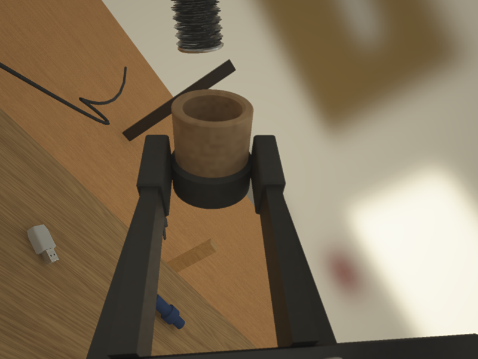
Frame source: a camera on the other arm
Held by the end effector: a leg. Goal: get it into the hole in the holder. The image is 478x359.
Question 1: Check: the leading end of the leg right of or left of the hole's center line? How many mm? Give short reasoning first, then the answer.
Tip at (200, 48), hole at (213, 105)
Gap along the axis ≈ 6.9 mm
Pushed straight in, it lands at (200, 69)
Its miss has a component of 12.0 px left
Scale that way ≈ 3.18 px/mm
Offset = 12.0 / 3.18 = 3.8 mm
Final answer: left, 3.8 mm

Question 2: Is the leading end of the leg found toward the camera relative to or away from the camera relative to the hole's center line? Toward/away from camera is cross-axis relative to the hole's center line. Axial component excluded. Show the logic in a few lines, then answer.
Tip at (200, 48), hole at (213, 105)
Gap along the axis ≈ 6.9 mm
Pushed straight in, it lands at (200, 69)
Its miss has a component of 35.5 px away from the camera
Scale that way ≈ 1.26 px/mm
Offset = 35.5 / 1.26 = 28.2 mm
Final answer: away

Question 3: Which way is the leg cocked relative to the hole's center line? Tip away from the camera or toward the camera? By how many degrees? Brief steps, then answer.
Tip at (200, 48)
10 mm back along its center line: (196, 14)
If it were straight, that would be at (200, 15)
The difference has a component of 0.6 px away from the camera
At about 0.7 px/mm, that's 0.6 / 0.7 = 0.9 mm
Its back end leans asin(0.9 / 10) = 5° that way, so its tip points toward the camera
Final answer: toward, 5°

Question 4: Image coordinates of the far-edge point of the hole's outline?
(212, 92)

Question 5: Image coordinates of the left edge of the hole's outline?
(182, 104)

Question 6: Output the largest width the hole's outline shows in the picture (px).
61 px

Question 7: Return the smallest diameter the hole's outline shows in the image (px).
27 px

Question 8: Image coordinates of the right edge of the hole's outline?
(243, 106)

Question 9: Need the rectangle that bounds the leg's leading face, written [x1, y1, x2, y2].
[179, 43, 222, 53]

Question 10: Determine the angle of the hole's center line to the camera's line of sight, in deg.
64°
